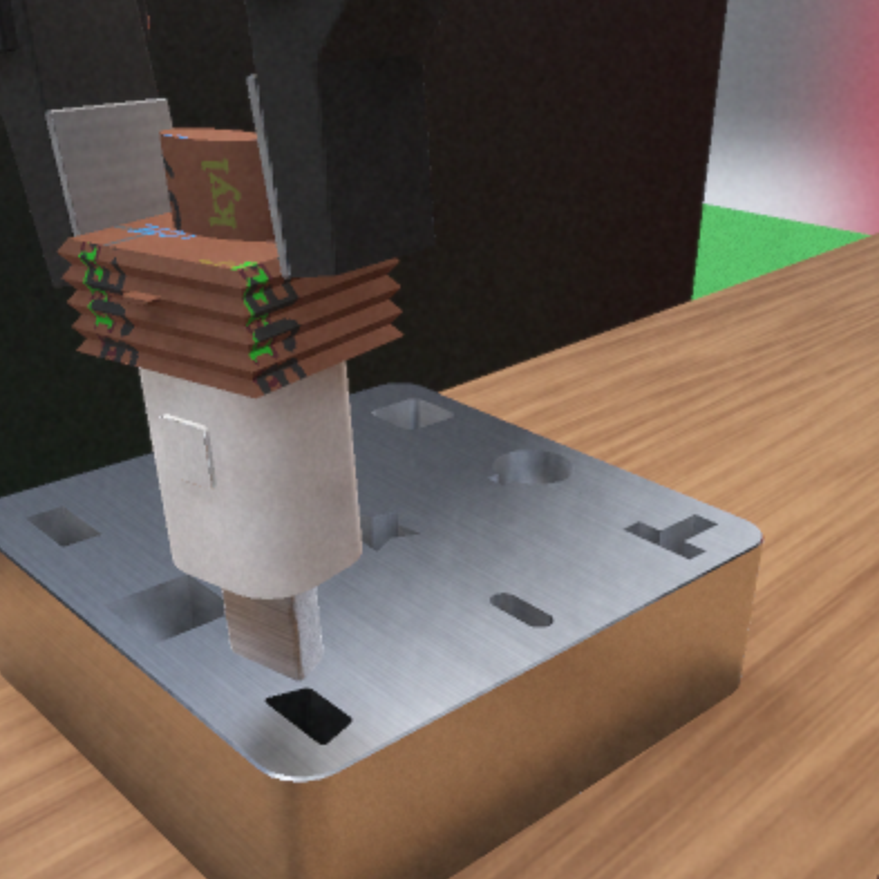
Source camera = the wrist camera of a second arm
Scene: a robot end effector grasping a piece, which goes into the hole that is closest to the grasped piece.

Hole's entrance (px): (311, 712)
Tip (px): (281, 655)
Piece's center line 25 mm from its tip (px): (263, 521)
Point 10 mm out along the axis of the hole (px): (309, 663)
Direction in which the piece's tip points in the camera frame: [0.04, 0.88, 0.47]
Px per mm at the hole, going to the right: 5.9
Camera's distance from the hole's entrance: 20.4 cm
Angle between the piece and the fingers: 9°
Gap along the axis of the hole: 11.3 mm
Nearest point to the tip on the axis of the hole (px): (309, 657)
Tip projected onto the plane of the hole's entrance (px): (284, 711)

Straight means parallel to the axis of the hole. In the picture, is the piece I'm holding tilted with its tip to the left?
No

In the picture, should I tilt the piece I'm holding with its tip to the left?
Yes

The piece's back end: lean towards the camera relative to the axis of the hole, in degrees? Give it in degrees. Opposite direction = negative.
-1

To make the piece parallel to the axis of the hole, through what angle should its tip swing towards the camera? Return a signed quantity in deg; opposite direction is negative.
-1

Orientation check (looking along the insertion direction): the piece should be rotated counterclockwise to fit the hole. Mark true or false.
False

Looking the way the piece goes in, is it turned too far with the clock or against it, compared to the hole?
Against it
